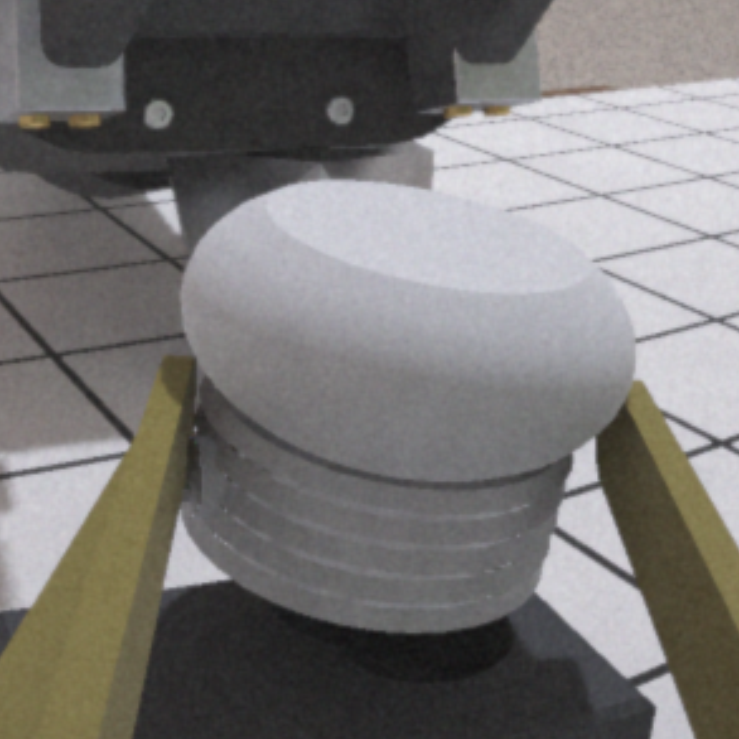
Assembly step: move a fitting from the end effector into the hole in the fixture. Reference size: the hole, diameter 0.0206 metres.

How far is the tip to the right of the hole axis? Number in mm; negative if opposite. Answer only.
-8.5
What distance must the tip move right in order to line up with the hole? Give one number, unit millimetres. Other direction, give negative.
8.5
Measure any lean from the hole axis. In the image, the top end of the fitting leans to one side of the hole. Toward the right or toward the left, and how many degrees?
Toward the right, 8°
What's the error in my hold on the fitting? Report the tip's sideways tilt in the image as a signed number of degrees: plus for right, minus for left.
-8°
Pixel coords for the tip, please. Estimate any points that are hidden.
(346, 598)
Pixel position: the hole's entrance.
(421, 629)
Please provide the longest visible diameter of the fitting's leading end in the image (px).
173
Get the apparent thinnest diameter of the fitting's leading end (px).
89
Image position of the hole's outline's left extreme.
(329, 623)
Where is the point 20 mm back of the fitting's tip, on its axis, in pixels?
(382, 442)
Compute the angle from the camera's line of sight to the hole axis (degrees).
56
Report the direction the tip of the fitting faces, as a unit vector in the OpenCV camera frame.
[-0.18, 0.97, 0.17]
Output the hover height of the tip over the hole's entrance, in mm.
3.2
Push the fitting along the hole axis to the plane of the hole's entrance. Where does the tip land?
(345, 622)
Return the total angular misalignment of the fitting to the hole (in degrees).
8
